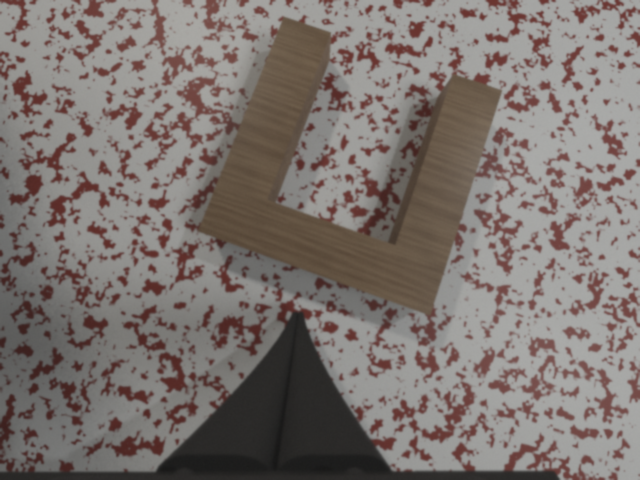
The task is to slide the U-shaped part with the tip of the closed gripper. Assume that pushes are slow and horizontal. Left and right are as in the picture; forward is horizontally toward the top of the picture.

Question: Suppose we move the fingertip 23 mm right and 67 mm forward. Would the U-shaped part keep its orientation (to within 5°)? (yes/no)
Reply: yes
